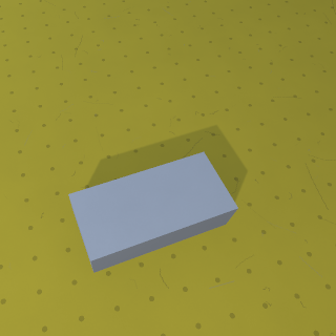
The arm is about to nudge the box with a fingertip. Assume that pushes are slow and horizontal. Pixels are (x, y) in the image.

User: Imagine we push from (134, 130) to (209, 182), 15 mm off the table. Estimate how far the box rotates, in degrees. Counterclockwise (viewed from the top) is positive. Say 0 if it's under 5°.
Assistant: -29
